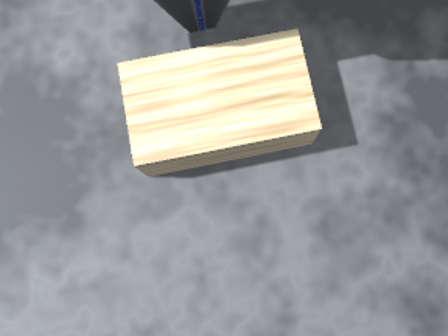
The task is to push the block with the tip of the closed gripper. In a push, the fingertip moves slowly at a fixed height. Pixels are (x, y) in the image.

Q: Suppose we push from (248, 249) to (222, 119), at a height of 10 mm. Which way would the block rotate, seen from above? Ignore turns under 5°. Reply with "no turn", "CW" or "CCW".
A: no turn
